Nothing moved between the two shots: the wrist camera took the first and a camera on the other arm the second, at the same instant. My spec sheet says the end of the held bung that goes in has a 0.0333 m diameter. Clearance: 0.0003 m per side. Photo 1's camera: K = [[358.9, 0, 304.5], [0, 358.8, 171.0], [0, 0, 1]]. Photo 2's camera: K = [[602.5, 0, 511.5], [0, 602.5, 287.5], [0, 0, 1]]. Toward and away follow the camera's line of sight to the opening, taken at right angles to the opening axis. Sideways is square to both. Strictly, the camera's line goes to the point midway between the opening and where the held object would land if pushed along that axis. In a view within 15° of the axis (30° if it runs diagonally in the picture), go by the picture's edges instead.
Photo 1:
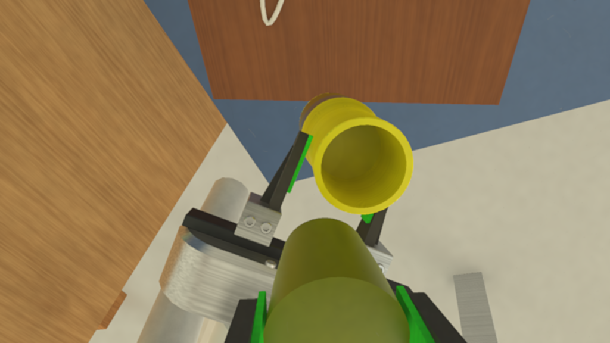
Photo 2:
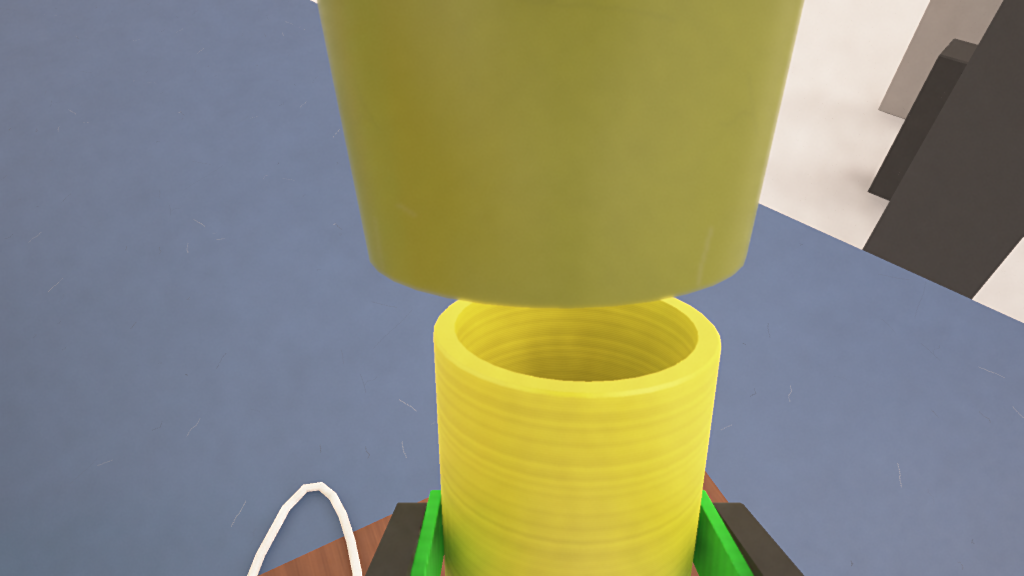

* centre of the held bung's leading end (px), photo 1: (323, 256)
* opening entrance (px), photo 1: (363, 167)
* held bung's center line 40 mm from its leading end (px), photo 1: (335, 333)
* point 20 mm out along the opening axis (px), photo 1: (375, 182)
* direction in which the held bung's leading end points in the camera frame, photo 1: [-0.02, -0.25, 0.97]
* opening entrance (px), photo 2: (574, 323)
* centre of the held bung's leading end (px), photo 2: (553, 240)
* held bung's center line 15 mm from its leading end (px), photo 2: (554, 40)
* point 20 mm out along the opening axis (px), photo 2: (579, 182)
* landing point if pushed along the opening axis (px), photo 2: (548, 458)
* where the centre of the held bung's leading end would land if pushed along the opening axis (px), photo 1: (319, 231)

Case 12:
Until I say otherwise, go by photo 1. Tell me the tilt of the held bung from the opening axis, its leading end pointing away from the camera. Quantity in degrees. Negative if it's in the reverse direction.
1

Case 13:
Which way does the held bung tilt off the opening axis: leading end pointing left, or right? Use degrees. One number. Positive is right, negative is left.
1

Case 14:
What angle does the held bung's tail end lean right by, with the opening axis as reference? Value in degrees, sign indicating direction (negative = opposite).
-1

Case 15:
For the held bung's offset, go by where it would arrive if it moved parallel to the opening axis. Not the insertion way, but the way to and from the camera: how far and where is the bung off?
18.6 mm too far from the camera

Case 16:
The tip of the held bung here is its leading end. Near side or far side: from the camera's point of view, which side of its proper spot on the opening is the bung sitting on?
Far side
